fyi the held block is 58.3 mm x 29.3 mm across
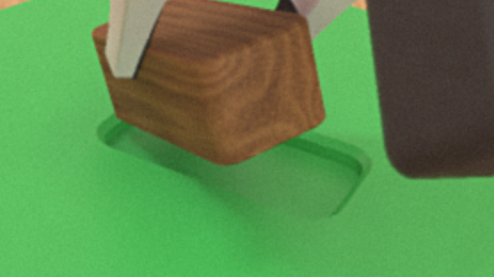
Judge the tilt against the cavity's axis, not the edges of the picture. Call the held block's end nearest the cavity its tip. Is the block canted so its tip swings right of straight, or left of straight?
Right

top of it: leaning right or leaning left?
left

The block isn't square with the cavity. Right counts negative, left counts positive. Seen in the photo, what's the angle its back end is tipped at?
18.8°

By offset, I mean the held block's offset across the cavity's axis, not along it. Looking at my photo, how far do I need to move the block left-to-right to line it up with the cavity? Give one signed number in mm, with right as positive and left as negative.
+6 mm

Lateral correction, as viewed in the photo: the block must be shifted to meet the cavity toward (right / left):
Right

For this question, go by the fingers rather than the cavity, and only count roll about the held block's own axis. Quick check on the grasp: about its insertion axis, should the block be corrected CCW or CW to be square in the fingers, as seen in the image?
CW

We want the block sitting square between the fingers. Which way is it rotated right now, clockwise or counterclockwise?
Right now it's rotated counterclockwise, by 3.6°.

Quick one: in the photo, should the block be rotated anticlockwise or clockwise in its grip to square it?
It should be rotated clockwise in its grip.

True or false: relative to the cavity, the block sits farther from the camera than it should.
False

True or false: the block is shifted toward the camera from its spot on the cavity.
True

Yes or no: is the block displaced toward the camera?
Yes

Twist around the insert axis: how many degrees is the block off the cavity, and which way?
30.5°, clockwise

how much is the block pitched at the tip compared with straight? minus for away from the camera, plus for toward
+8.5°
